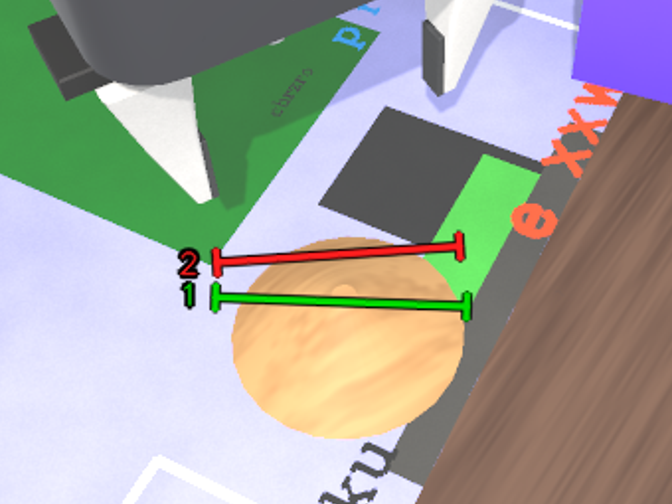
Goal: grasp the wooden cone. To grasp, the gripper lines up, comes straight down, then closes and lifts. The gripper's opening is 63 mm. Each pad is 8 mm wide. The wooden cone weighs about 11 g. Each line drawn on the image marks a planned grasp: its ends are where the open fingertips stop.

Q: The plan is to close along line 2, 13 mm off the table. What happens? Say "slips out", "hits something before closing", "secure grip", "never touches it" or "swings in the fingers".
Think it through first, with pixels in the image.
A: Open fingertips: (216, 262) and (459, 246)
Way in: clear.
Between the pads: nothing. They close 1 mm short of it.
Answer: never touches it
